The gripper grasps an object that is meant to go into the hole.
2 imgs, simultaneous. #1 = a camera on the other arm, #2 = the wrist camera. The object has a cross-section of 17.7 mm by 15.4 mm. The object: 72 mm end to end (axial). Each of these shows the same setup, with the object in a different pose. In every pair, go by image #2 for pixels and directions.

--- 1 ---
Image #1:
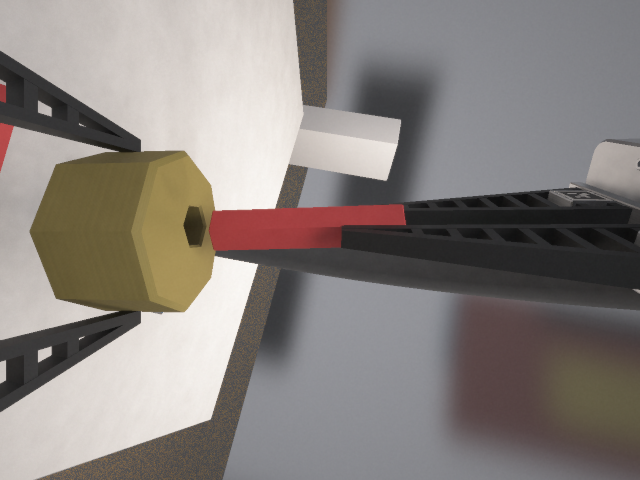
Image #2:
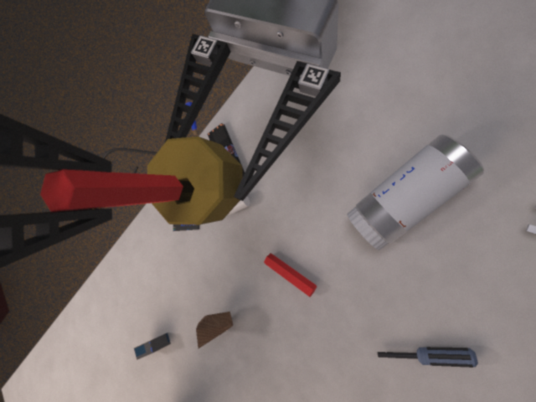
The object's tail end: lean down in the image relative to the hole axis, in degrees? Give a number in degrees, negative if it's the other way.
1.8
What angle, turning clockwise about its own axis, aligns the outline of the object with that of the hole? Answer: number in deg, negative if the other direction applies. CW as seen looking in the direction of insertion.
-0.1
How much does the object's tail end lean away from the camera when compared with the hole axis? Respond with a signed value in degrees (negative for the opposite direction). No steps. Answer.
-1.0
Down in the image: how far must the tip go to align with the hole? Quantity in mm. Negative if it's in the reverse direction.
0.9

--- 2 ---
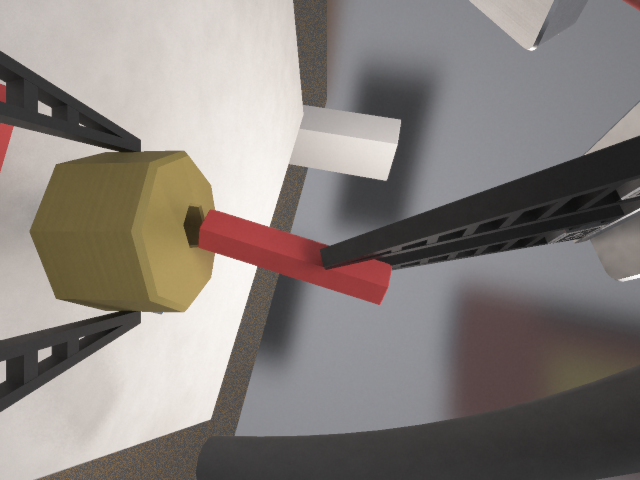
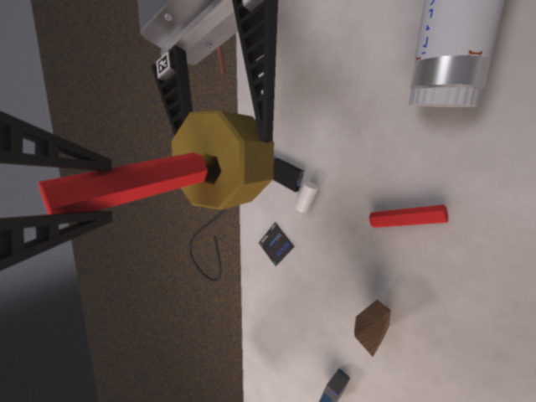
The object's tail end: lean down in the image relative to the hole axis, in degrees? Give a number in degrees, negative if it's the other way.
7.9
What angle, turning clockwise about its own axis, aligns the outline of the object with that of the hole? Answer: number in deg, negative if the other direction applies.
-0.8
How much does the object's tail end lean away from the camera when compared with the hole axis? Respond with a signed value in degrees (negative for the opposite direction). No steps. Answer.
15.8
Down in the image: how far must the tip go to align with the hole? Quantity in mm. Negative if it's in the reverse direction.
1.5

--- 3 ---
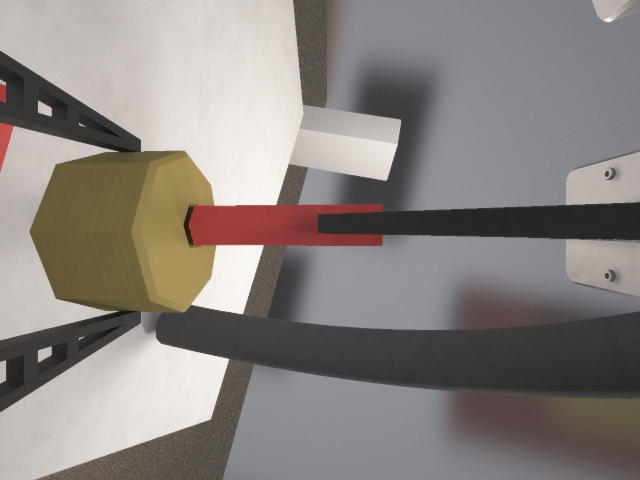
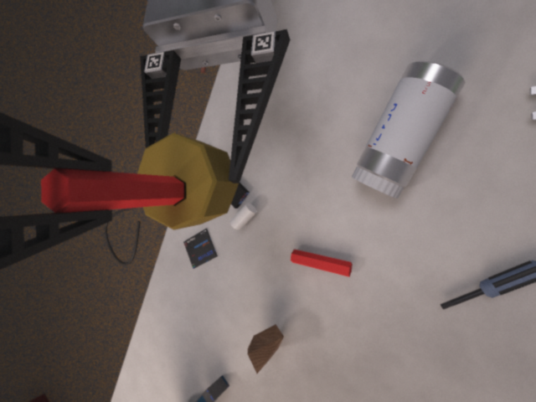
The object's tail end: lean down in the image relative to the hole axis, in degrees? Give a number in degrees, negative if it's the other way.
0.0
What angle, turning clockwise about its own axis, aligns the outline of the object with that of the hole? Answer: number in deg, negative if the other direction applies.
0.0
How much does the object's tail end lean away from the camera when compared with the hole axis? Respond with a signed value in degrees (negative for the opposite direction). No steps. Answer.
0.0
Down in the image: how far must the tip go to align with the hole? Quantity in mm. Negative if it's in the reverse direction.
0.0

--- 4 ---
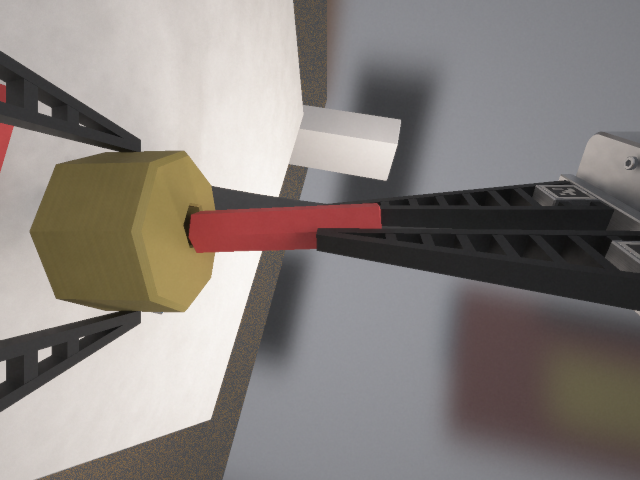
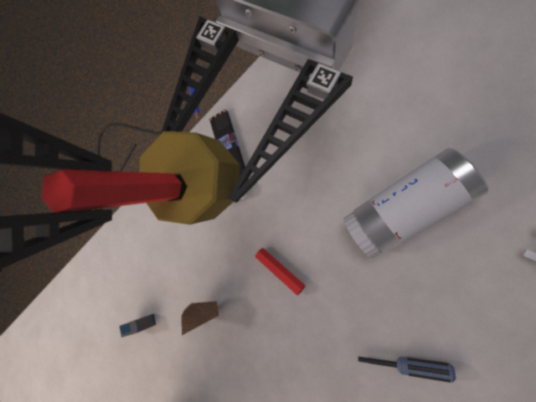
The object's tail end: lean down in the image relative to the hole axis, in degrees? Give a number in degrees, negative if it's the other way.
1.3
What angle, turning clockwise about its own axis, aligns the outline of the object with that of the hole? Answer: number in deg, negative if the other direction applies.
12.8
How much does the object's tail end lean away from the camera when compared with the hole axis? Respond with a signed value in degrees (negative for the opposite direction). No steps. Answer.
-1.7
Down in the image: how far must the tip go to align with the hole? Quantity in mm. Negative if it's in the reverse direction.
0.3

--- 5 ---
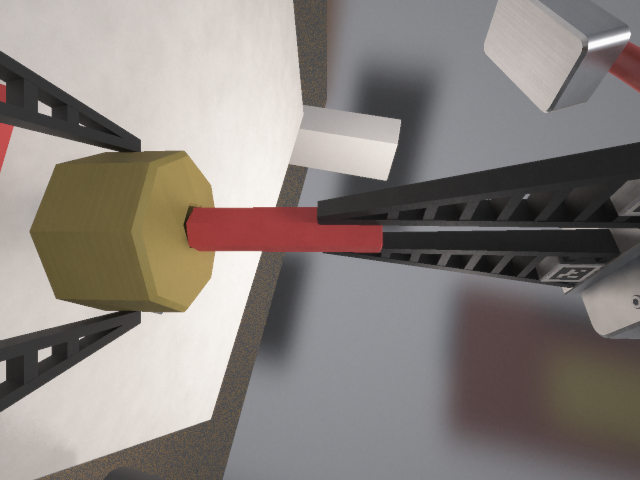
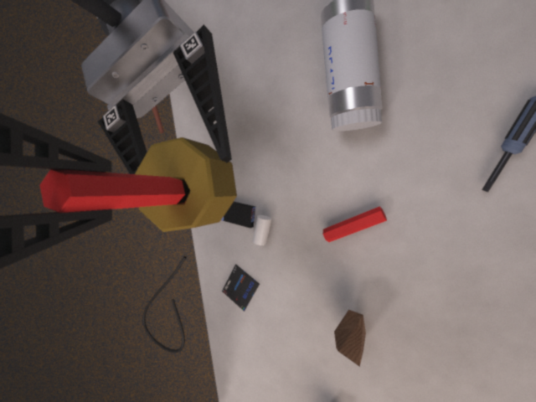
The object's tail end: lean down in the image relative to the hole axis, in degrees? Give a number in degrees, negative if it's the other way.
0.0
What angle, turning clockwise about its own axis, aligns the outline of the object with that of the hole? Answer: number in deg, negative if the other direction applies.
-16.8
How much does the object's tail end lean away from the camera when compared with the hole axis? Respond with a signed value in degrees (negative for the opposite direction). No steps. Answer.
0.0
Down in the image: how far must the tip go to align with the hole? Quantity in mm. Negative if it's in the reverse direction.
0.3

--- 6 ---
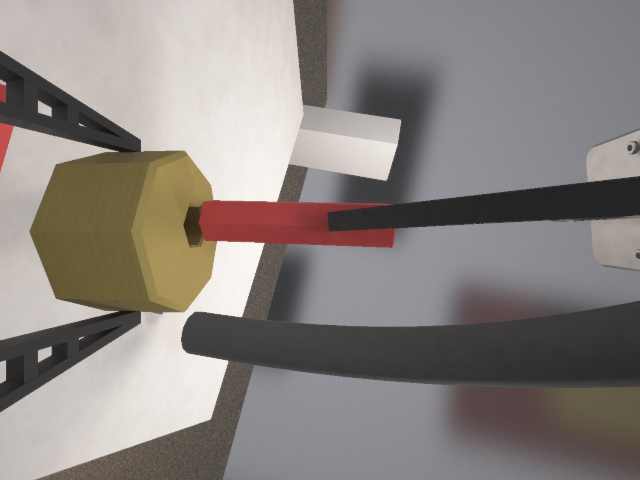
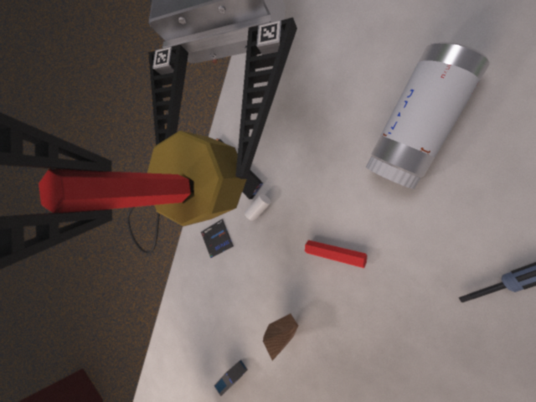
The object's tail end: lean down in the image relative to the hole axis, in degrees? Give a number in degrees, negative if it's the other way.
-1.7
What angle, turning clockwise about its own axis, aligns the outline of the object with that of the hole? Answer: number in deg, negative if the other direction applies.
8.2
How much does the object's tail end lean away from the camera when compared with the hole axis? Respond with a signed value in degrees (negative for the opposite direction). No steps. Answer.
1.7
